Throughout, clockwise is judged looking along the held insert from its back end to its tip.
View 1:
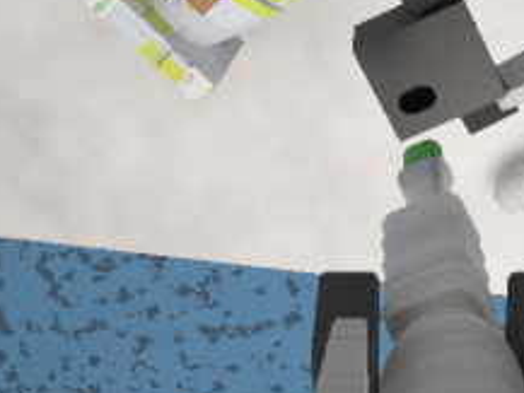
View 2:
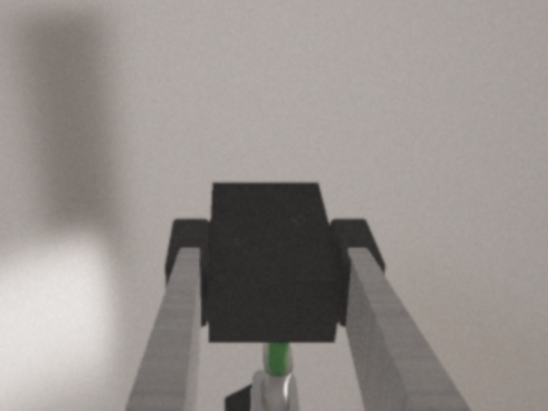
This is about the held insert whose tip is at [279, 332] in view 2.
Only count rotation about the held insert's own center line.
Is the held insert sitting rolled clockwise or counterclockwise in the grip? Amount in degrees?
26 degrees counterclockwise
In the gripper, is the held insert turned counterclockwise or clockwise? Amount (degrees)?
26 degrees counterclockwise
